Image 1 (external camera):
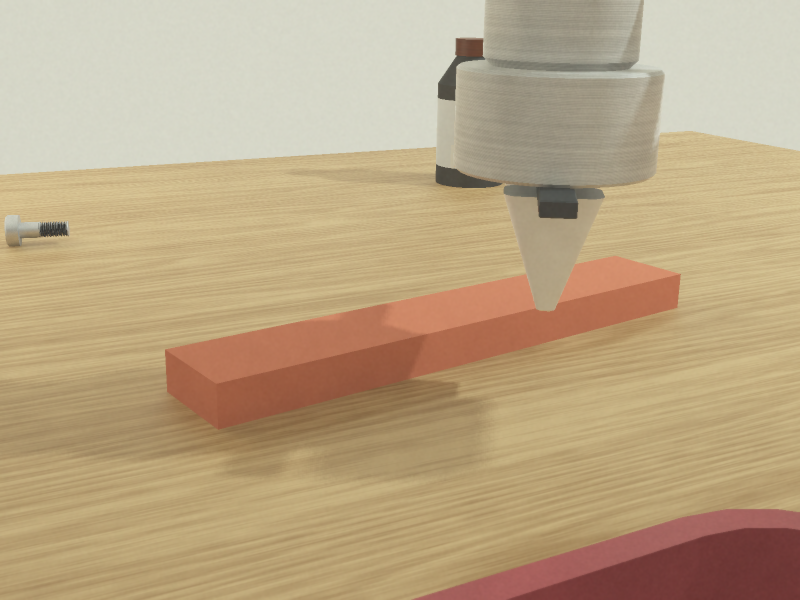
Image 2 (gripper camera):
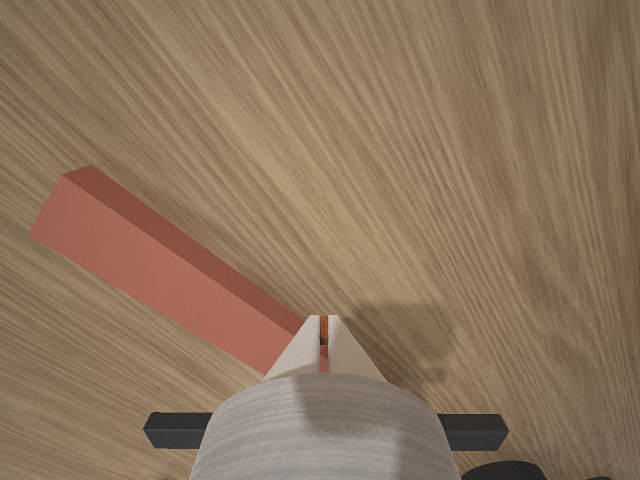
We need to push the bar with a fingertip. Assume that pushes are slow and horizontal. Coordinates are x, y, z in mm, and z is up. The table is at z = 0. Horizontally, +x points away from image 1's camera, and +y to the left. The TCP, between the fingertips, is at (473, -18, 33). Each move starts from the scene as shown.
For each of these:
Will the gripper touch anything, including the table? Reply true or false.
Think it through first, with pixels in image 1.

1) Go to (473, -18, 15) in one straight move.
Path of the gripper's tip: (544, 306) to (542, 348)
Height above the table: 33 mm to 15 mm
Nothing is in the way.
Answer: false

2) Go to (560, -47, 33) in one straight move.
Path of the gripper's tip: (544, 306) to (579, 253)
Height above the table: 33 mm to 33 mm
Nothing is in the way.
Answer: false

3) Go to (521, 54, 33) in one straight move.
Path of the gripper's tip: (544, 306) to (369, 271)
Height above the table: 33 mm to 33 mm
Nothing is in the way.
Answer: false
